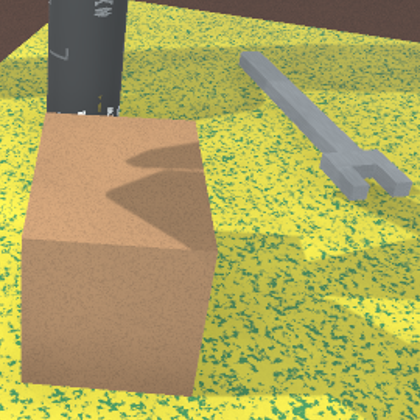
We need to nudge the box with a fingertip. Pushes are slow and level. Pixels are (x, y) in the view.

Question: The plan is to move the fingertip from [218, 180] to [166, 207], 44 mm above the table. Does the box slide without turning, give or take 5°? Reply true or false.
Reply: false
